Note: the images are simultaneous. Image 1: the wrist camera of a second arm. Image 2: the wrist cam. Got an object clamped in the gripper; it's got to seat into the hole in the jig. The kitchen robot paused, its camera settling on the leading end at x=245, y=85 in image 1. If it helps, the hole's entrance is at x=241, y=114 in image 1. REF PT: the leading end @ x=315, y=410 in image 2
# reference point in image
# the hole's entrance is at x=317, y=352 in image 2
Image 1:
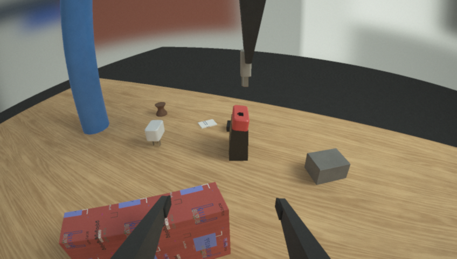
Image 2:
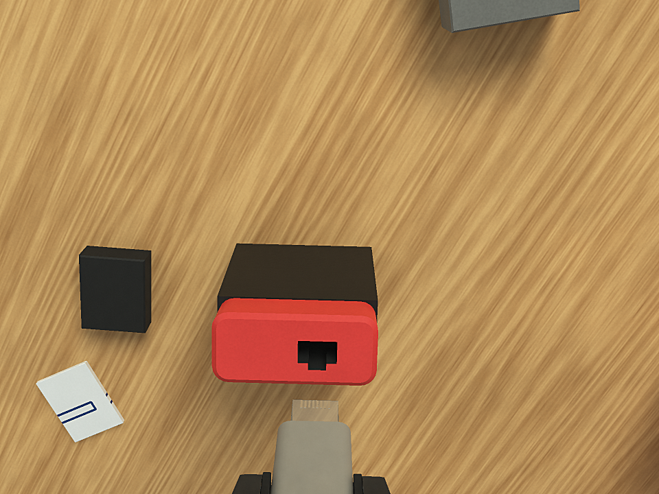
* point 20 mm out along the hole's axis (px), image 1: x=242, y=101
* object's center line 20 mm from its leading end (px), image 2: x=313, y=457
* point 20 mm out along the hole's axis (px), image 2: x=315, y=377
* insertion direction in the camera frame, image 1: [-0.10, 0.86, 0.49]
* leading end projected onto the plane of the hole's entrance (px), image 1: x=241, y=114

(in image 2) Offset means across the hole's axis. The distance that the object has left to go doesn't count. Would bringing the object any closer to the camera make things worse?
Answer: Yes

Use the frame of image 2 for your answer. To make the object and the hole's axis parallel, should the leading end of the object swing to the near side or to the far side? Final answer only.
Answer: far side
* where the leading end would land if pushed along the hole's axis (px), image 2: x=318, y=350
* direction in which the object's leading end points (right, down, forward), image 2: [0.00, -0.34, 0.94]

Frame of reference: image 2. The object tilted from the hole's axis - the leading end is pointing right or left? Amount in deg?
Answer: left, 0.6 degrees
